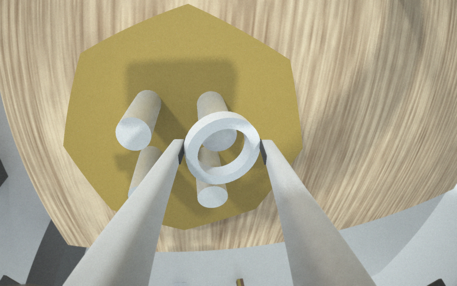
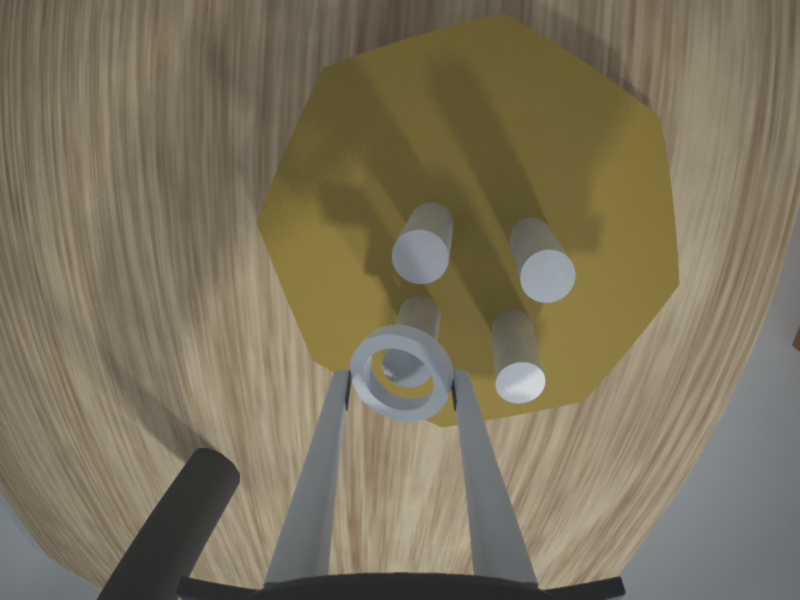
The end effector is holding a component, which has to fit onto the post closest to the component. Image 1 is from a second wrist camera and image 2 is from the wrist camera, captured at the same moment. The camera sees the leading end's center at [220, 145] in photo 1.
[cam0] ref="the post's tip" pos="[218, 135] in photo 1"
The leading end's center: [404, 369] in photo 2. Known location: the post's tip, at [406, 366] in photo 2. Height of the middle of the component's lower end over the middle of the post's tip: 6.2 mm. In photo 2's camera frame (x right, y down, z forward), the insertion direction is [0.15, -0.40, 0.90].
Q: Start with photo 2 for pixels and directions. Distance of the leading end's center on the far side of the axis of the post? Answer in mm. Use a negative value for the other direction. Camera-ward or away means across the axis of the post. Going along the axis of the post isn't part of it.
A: -3
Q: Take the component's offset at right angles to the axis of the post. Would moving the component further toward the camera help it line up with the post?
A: No
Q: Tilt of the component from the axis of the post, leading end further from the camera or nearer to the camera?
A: nearer
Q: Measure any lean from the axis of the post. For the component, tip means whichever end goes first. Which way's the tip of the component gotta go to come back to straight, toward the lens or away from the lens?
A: Away
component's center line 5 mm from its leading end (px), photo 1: [222, 150]
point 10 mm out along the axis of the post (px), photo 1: [220, 144]
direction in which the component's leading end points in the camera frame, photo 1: [-0.32, -0.49, 0.81]
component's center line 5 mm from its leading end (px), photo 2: [400, 375]
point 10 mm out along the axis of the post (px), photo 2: [403, 380]
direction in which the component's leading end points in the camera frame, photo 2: [0.31, -0.39, 0.87]
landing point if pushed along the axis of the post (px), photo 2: [406, 361]
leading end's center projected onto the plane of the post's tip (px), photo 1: [218, 139]
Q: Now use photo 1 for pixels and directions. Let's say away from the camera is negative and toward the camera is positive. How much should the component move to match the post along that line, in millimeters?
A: +3 mm
